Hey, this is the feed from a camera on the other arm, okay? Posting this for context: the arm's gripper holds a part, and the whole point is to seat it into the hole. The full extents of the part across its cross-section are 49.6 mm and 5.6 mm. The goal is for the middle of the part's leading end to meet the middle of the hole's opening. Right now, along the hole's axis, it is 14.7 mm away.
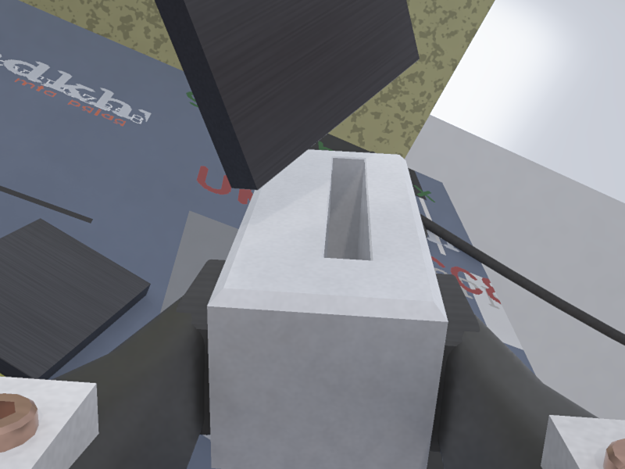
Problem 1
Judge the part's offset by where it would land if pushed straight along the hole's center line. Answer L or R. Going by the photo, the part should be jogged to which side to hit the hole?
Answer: R
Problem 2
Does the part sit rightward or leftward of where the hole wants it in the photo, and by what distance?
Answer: Leftward, 3 mm
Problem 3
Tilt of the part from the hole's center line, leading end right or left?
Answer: Right
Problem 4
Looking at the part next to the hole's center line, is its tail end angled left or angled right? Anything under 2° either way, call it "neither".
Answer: Left
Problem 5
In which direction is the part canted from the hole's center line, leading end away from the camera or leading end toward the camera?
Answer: Away
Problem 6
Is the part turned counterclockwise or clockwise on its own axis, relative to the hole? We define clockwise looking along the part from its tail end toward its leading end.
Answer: Clockwise
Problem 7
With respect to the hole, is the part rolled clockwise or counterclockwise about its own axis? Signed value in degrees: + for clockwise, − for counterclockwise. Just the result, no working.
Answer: 35
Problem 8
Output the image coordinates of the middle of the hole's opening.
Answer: (348, 197)
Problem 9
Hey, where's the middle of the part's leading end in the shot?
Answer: (336, 116)
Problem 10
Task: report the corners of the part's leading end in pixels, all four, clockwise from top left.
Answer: (231, 189), (395, 61), (419, 59), (257, 191)
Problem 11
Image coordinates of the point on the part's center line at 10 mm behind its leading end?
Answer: (320, 61)
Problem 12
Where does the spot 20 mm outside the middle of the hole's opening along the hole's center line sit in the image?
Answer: (355, 86)
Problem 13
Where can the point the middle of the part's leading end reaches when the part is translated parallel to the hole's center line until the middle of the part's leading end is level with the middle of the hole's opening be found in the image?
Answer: (332, 197)
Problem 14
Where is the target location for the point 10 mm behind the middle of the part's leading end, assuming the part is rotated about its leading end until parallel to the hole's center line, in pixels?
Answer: (340, 57)
